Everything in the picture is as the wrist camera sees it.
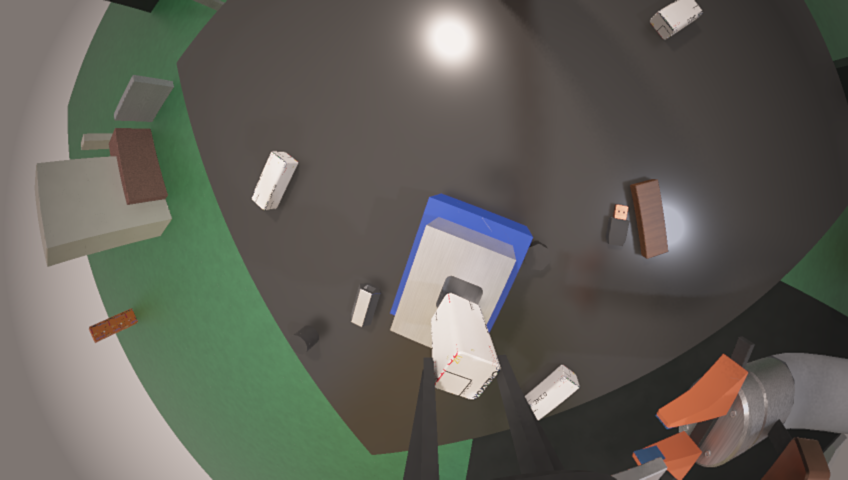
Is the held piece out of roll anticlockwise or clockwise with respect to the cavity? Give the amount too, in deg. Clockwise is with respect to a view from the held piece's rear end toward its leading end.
Clockwise, 8°

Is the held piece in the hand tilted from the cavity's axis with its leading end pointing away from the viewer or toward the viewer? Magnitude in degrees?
Toward, 1°

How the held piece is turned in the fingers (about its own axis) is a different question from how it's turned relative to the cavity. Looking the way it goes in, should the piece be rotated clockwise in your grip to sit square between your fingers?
No

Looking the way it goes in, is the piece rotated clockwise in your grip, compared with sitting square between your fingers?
Yes

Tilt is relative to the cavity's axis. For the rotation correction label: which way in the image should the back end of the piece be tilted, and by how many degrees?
Left, 14°

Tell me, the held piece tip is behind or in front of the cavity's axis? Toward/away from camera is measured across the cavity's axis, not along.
Behind
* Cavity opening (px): (459, 298)
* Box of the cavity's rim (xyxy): [434, 273, 485, 322]
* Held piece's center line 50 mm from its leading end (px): (465, 366)
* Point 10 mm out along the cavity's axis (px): (457, 304)
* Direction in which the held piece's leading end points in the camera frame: [0.00, -0.28, 0.96]
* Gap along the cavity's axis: 8.9 mm
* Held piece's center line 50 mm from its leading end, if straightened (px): (440, 358)
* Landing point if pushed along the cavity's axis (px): (457, 308)
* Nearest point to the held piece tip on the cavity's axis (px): (457, 304)
